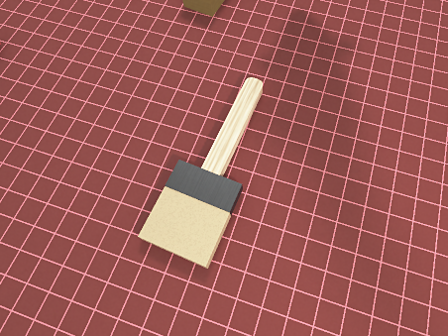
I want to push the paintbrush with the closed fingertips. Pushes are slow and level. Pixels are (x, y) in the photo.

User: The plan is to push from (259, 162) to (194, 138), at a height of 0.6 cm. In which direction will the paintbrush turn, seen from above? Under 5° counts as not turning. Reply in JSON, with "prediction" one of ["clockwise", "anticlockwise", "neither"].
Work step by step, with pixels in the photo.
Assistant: In the photo, it goes mostly left.
The center of mass is at (208, 179).
The push's line passes above the center of mass.
Pushing left, above the center of mass, turns it counterclockwise.
Answer: {"prediction": "anticlockwise"}
